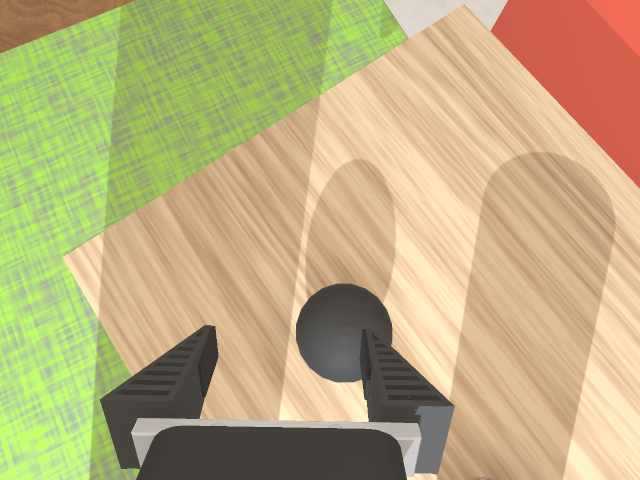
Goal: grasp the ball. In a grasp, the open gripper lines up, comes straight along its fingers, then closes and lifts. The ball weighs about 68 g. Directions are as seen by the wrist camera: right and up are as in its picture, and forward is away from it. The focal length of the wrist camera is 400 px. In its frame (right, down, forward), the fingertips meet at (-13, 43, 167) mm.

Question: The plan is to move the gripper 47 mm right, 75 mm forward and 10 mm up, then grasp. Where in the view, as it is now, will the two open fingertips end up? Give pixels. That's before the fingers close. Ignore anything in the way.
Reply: (326, 293) and (425, 295)

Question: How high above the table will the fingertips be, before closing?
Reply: 44 mm

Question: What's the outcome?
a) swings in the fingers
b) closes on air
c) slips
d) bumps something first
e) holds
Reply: d

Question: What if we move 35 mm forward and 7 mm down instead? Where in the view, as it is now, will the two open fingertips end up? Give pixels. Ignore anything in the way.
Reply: (234, 337) and (353, 339)

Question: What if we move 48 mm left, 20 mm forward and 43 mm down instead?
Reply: (125, 421) and (253, 424)
